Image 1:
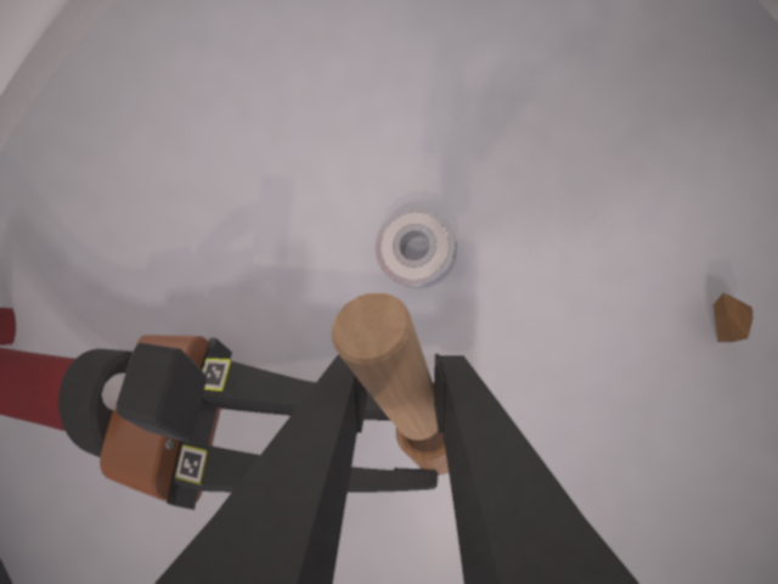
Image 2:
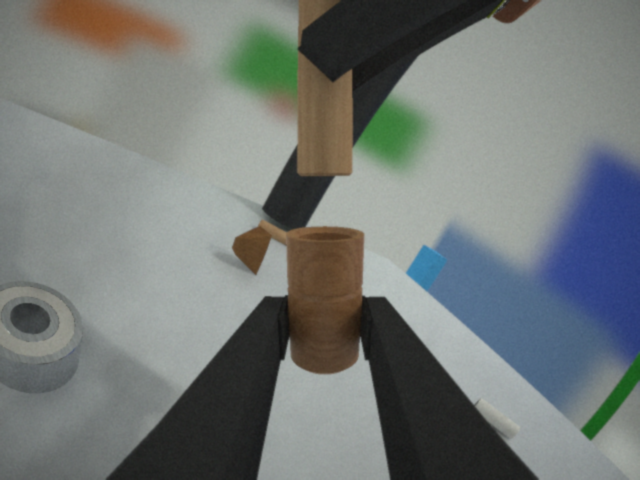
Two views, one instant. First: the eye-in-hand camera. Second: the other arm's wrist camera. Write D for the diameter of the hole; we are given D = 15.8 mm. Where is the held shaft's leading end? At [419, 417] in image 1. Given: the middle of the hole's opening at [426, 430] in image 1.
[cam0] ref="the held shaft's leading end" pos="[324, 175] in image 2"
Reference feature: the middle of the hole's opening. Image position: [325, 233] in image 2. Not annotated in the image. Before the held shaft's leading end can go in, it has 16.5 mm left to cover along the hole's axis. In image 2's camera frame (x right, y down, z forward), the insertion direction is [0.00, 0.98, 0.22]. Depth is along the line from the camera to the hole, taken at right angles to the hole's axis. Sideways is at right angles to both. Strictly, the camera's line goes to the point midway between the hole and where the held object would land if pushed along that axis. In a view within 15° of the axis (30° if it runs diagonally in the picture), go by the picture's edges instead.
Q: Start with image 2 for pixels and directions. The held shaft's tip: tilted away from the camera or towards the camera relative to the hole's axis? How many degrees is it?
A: 0 degrees
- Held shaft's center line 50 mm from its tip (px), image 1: [382, 349]
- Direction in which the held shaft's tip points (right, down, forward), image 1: [0.22, 0.56, 0.80]
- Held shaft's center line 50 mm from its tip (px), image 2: [324, 11]
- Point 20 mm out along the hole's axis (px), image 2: [325, 162]
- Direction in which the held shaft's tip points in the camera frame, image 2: [0.00, 0.98, 0.22]
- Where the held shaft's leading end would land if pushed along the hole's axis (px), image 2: [324, 233]
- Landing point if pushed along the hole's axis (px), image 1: [426, 429]
